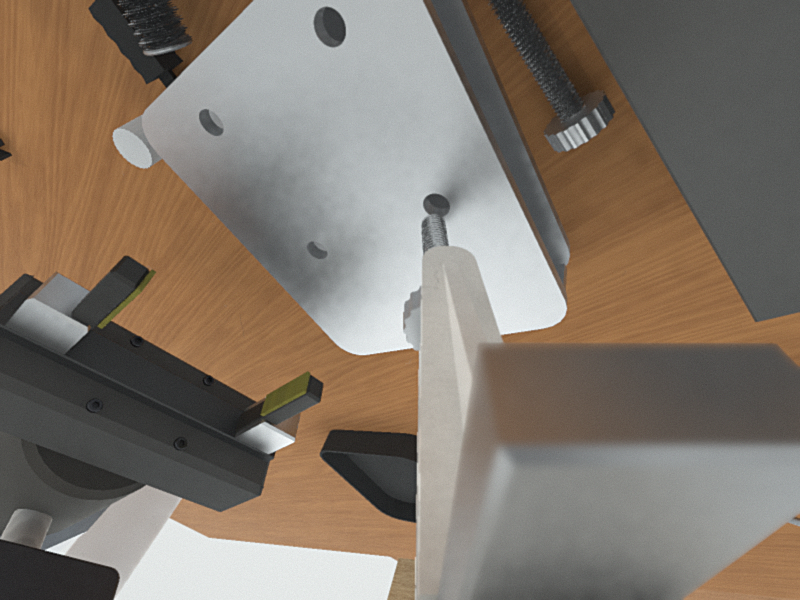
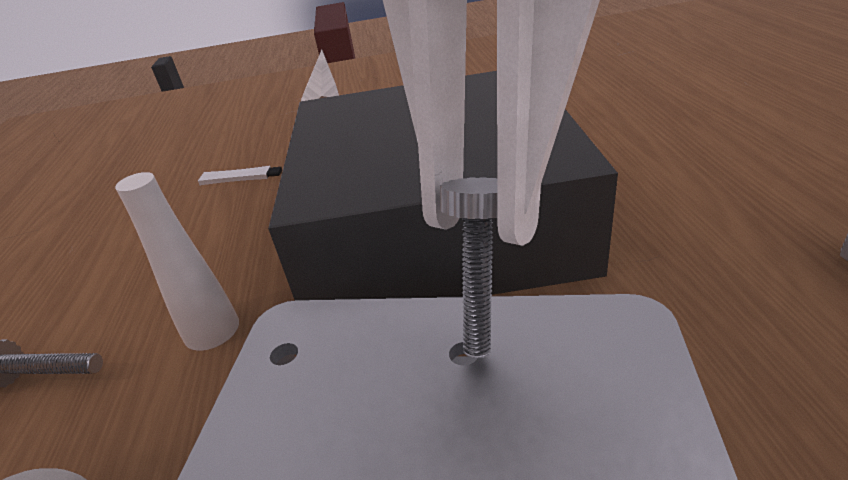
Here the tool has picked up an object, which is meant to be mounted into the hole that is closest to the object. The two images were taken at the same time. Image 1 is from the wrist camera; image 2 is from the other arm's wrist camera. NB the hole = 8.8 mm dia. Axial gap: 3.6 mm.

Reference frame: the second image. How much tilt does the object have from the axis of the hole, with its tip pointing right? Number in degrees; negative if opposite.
-5

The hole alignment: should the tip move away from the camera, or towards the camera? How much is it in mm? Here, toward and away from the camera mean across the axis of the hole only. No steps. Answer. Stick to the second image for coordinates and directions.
Away, 2.8 mm

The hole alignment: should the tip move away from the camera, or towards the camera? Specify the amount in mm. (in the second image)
Away, 2.8 mm

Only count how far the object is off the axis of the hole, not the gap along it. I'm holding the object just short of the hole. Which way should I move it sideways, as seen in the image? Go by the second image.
Left.

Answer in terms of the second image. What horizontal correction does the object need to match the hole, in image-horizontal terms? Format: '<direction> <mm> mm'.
left 3.7 mm

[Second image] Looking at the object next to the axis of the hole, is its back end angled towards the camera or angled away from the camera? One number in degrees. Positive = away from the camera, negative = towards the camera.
18

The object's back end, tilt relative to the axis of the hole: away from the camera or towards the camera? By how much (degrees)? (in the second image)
Away, 18°

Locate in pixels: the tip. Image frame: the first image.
[433, 224]

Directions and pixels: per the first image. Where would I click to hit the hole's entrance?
[436, 205]

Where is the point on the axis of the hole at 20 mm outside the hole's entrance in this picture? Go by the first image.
[418, 244]

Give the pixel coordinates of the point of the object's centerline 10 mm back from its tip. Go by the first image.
[435, 241]

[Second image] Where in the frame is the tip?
[476, 351]

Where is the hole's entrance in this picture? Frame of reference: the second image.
[463, 353]

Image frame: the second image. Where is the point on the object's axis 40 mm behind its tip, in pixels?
[477, 215]

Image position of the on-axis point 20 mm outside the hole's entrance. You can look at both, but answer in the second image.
[458, 303]

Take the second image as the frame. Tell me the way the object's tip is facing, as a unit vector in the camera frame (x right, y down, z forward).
[0.03, 0.95, 0.32]

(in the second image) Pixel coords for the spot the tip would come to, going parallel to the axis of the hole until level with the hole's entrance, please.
[477, 359]

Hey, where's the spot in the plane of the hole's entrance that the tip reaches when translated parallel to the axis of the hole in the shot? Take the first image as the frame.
[436, 218]

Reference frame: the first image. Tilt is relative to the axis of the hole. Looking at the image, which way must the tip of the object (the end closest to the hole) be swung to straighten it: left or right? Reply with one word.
right
